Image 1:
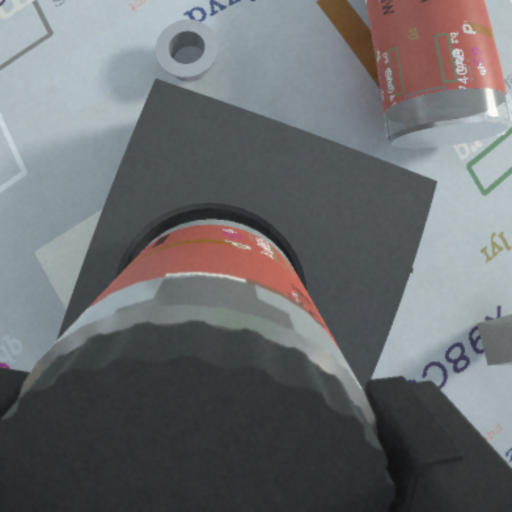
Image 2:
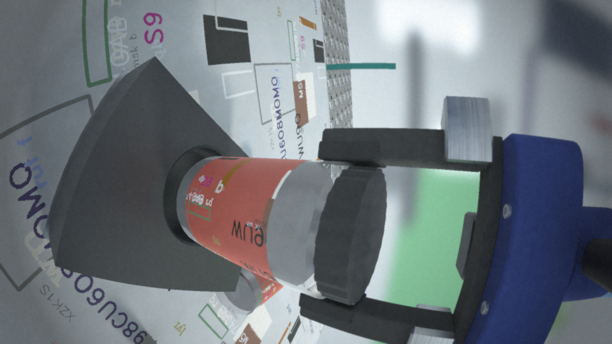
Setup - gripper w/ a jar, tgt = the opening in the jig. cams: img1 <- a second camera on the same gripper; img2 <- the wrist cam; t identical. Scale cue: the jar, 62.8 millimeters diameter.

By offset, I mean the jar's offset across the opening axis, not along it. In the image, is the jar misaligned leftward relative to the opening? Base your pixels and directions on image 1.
No
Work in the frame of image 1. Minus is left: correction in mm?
-1.6 mm
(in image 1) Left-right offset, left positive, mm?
-1.6 mm
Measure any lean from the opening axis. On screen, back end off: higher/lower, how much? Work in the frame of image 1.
Lower, 10°
